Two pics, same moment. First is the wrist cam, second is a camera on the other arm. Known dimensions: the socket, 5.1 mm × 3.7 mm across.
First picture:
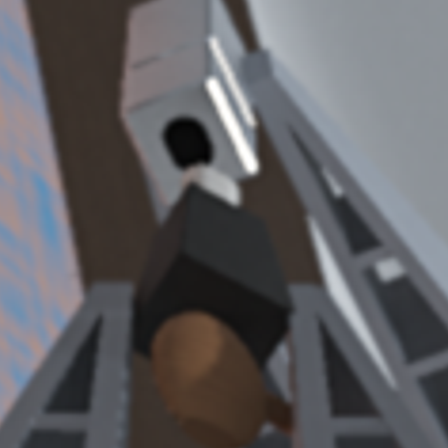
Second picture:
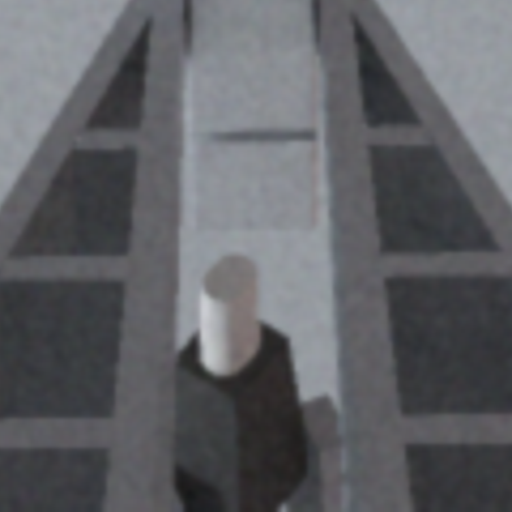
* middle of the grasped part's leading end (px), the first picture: (208, 187)
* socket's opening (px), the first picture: (188, 144)
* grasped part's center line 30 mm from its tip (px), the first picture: (209, 398)
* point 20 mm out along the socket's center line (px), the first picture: (186, 261)
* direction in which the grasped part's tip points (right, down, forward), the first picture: [0.05, -0.29, 0.95]
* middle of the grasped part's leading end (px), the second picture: (229, 277)
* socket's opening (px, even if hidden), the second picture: (253, 177)
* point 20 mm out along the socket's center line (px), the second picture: (256, 382)
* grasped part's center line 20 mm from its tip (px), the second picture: (233, 470)
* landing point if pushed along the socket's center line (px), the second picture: (227, 177)
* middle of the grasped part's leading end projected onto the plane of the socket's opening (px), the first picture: (208, 136)

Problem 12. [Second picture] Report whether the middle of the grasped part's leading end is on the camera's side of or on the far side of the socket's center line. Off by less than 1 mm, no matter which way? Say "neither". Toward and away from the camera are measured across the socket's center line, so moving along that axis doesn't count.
neither

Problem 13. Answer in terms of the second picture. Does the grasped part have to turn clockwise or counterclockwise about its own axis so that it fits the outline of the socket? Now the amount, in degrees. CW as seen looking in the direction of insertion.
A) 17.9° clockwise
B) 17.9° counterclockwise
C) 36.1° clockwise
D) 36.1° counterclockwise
C

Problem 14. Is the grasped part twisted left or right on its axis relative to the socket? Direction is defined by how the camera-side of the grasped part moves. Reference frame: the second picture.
left

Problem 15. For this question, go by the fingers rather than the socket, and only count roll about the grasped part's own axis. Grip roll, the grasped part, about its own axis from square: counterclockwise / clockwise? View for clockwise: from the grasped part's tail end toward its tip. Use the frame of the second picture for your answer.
clockwise
